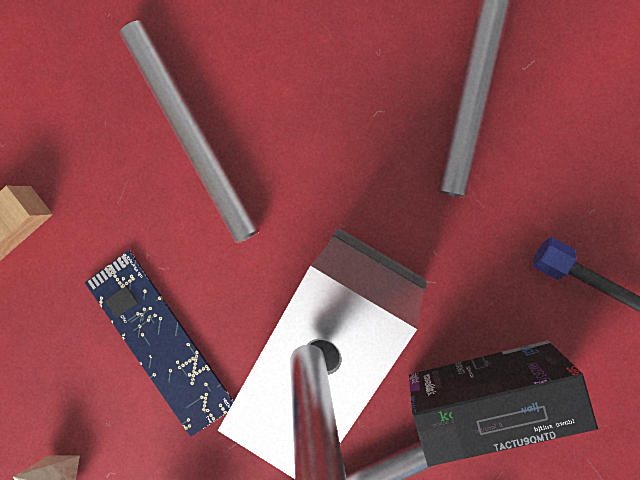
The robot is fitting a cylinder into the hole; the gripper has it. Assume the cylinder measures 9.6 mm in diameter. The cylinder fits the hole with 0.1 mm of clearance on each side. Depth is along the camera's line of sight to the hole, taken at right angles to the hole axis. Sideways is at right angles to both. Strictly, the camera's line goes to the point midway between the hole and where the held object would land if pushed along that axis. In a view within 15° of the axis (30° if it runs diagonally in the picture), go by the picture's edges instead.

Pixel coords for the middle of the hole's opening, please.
(322, 357)
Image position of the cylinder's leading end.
(307, 359)
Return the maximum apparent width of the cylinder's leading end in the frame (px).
28 px
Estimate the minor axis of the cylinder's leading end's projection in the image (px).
26 px
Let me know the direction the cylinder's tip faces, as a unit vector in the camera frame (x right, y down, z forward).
[-0.07, -0.26, 0.96]
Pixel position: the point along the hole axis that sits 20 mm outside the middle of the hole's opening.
(303, 394)
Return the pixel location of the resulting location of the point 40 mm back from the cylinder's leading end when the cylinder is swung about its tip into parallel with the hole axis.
(257, 450)
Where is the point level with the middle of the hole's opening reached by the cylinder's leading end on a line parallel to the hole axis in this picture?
(312, 350)
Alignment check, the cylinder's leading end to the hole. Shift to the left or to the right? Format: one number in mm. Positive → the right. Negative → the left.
3
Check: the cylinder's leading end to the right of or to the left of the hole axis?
Left
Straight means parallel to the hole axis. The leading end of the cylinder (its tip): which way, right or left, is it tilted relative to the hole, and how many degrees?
Left, 16°
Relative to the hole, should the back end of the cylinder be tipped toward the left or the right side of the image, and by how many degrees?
Toward the left side, 16 degrees
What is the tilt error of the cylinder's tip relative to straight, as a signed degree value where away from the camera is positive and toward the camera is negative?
+9°
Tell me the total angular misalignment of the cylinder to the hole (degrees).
18°
